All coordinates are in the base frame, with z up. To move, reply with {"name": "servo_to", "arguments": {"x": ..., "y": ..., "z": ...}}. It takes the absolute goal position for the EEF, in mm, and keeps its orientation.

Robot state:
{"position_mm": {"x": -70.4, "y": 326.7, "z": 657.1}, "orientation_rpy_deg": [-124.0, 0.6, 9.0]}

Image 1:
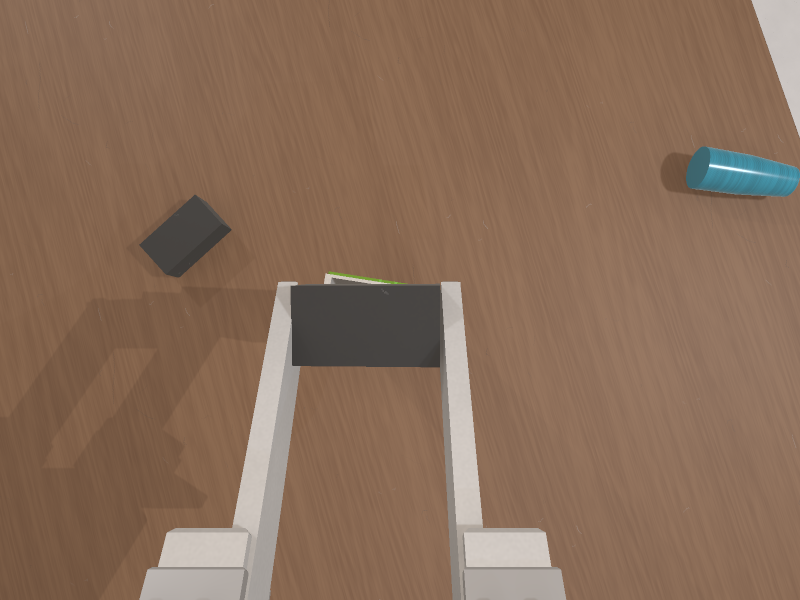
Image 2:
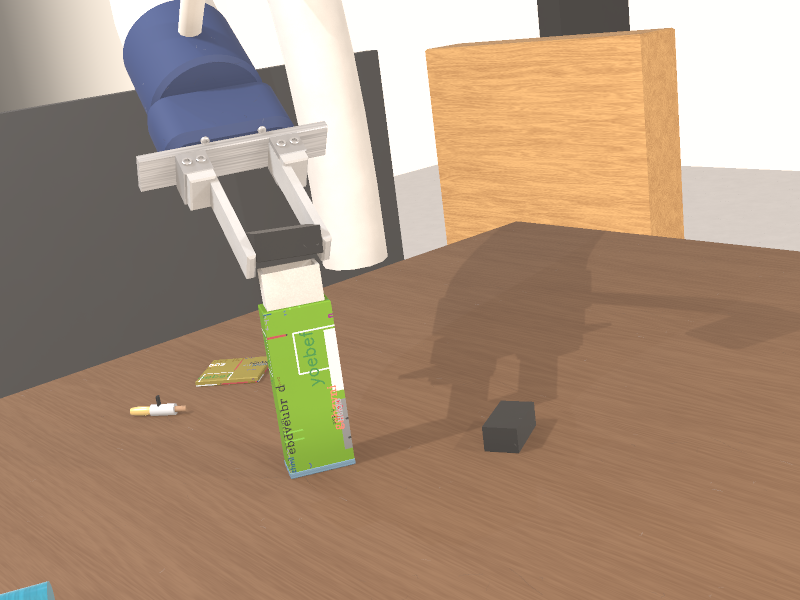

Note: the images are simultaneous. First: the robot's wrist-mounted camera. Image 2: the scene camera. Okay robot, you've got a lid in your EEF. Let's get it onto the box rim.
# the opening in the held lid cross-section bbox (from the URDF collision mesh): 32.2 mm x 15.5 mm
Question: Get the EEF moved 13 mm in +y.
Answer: {"name": "servo_to", "arguments": {"x": -70.4, "y": 339.7, "z": 657.1}}
